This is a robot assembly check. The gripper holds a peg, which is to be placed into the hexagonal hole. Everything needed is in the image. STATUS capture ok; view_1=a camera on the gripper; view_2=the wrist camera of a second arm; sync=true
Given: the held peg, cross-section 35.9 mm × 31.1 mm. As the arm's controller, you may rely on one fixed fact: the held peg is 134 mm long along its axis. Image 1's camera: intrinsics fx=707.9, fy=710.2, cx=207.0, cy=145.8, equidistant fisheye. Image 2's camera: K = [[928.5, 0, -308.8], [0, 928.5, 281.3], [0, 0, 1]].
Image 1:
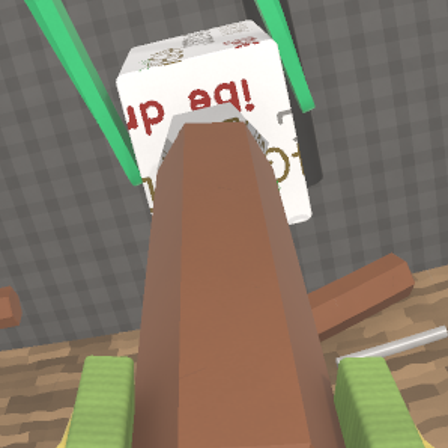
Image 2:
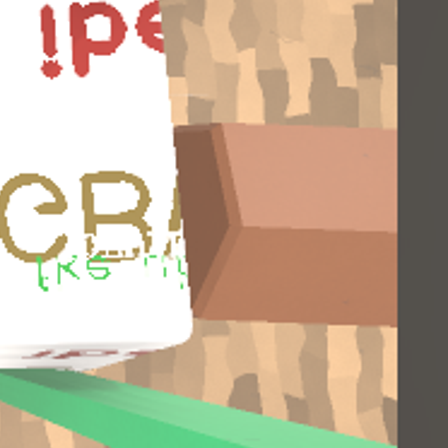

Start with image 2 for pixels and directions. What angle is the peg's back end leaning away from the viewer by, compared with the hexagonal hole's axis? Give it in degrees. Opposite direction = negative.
4
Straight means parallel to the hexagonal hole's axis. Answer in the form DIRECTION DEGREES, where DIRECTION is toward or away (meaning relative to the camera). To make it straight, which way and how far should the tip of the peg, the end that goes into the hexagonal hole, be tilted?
away 4
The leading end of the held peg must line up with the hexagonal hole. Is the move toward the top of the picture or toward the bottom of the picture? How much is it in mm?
0.1 mm up
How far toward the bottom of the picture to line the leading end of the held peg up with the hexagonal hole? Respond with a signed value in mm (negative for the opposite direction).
-0.1
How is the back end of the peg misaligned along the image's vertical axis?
Tilted down
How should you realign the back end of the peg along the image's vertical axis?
Tilt it up
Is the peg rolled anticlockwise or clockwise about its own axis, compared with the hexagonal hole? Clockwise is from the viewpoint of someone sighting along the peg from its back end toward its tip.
clockwise
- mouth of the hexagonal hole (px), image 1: (212, 156)
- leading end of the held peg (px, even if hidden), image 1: (215, 168)
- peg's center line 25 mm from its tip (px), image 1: (217, 204)
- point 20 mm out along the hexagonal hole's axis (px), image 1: (216, 175)
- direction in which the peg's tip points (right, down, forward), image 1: [-0.02, -0.36, 0.93]
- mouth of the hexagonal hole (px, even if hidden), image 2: (94, 220)
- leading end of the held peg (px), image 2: (174, 218)
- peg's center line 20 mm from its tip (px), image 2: (295, 223)
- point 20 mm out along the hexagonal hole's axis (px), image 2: (219, 217)
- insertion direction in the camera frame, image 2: [-1.00, 0.02, 0.09]
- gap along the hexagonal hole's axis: 12.9 mm
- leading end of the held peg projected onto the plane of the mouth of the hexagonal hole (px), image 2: (94, 220)
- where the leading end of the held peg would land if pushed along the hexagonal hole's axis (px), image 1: (212, 156)
